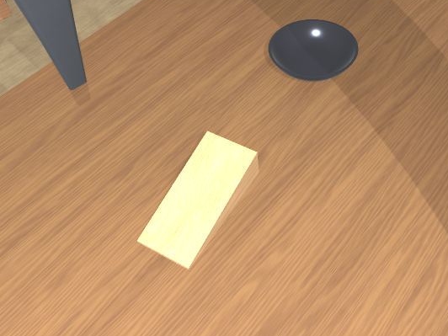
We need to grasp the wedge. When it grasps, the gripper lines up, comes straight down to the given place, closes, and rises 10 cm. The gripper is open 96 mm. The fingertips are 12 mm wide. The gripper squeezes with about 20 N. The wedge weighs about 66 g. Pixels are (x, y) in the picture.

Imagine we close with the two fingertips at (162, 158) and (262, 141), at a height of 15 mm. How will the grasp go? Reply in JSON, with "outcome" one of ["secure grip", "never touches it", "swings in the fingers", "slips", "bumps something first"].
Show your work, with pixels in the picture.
Way in: clear.
The fingers overlap it by 16 mm from their tips.
They meet a corner or a slope.
That's too steep for friction to hold.
Answer: {"outcome": "slips"}
